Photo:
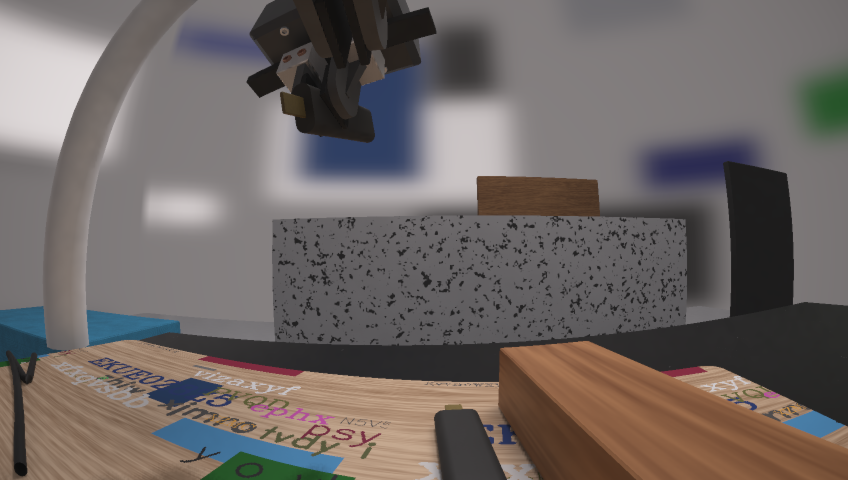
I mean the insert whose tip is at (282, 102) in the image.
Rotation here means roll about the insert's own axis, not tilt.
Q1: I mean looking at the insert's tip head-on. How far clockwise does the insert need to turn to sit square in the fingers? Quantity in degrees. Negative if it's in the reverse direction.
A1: -3
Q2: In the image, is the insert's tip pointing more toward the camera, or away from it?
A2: Toward
